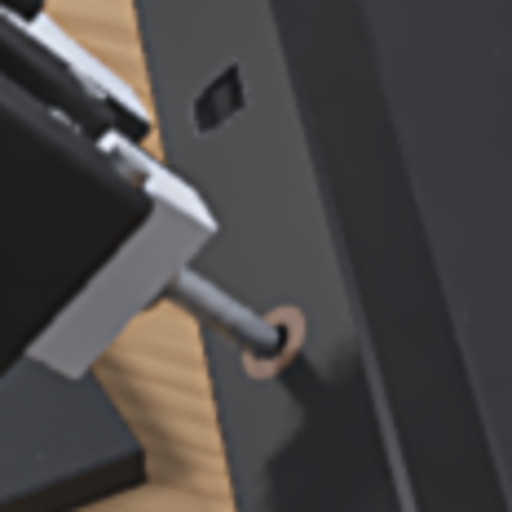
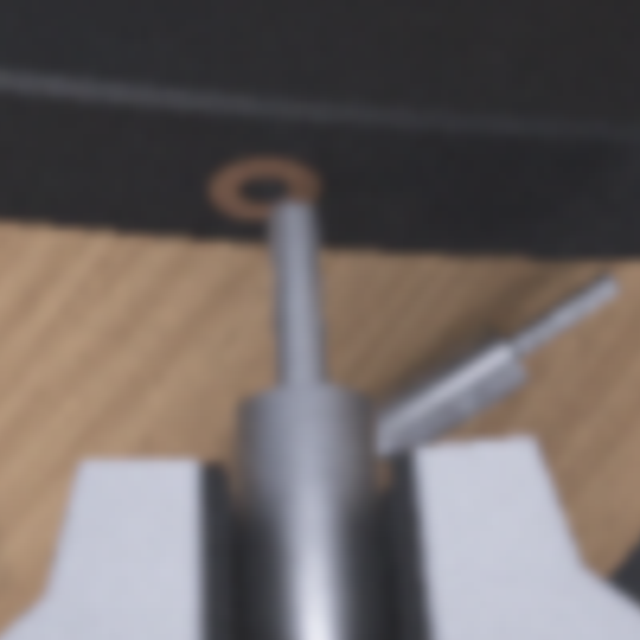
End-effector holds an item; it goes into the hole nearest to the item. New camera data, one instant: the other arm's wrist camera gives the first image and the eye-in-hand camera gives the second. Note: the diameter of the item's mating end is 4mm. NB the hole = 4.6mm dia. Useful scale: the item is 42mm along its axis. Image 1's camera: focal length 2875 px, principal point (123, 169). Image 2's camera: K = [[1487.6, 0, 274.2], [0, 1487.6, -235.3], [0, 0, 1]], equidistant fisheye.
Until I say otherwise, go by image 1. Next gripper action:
Shift the item 0.7 mm up in the image and 2.1 mm farther from the camera. Then push it straight in.
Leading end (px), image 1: (267, 345)
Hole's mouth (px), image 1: (274, 342)
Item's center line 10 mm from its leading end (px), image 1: (205, 303)
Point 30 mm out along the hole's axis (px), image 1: (84, 207)
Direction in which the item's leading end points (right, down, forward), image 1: [0.70, 0.48, 0.53]
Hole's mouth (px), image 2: (264, 189)
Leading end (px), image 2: (292, 209)
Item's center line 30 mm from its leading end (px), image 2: (312, 561)
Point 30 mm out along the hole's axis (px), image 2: (278, 534)
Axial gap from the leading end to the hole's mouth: 2.0 mm
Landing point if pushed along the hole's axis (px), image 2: (291, 189)
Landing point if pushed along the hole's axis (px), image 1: (279, 354)
